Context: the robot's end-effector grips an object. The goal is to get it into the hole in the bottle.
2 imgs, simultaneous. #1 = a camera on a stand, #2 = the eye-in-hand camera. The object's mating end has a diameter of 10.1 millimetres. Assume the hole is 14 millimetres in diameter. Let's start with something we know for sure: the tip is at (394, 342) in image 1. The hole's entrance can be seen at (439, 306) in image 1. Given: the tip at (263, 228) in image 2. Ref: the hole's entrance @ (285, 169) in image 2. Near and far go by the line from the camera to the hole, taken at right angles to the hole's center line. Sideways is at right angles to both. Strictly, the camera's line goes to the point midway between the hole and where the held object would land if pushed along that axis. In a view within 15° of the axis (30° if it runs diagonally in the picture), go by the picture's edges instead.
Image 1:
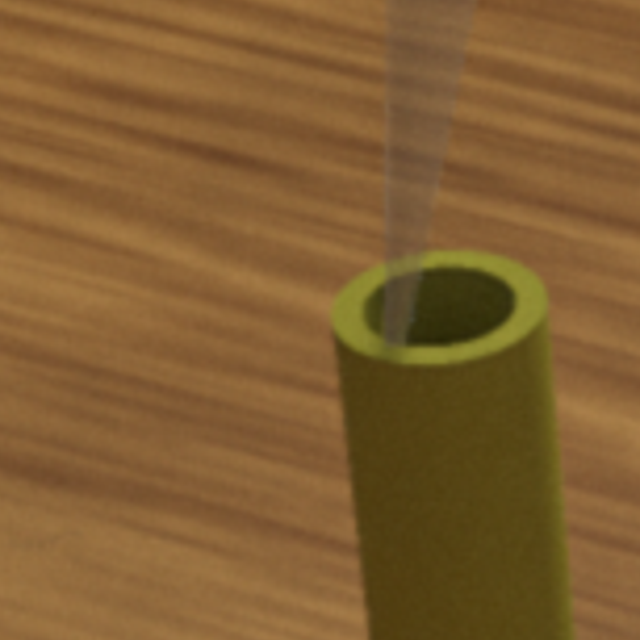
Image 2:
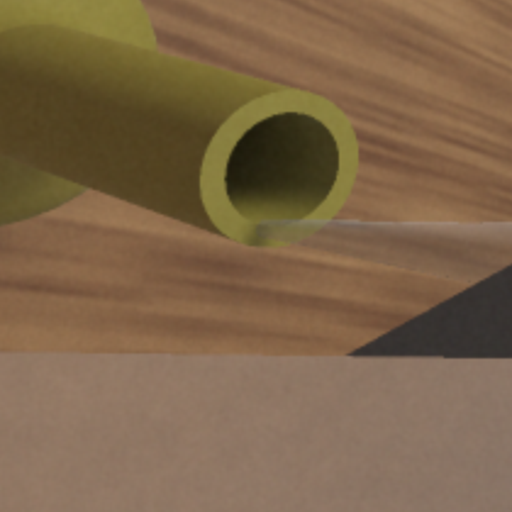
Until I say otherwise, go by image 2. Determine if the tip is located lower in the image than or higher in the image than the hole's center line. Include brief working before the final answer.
Tip at (263, 228), hole at (285, 169)
Gap along the axis ≈ 0.3 mm
Pushed straight in, it lands at (261, 227)
Its miss has a component of 63.3 px toward the bottom of the picture
Scale that way ≈ 8.71 px/mm
Offset = 63.3 / 8.71 = 7.3 mm
=> Lower
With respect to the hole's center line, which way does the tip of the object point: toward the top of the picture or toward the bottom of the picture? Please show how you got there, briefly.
Tip at (263, 228)
30 mm back along its center line: (480, 253)
If it were straight, that would be at (446, 292)
The difference has a component of 47.9 px toward the top of the picture
At about 9.45 px/mm, that's 47.9 / 9.45 = 5.1 mm
Its back end leans asin(5.1 / 30) = 10° that way, so its tip points toward the bottom of the picture
=> Down
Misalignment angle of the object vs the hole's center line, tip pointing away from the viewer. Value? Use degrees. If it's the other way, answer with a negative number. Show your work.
If it were straight, the object would be seen about 37° from end-on
It's seen about 43° from end-on
Its back end leans 43 - 37 = 6° away from the viewer, so its tip points toward the viewer
=> -6
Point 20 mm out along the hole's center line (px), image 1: (420, 112)
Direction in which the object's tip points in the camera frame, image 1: [-0.16, 0.89, 0.42]
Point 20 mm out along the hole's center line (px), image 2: (403, 206)
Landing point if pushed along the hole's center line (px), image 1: (395, 345)
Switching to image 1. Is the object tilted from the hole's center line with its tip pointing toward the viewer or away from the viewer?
Toward
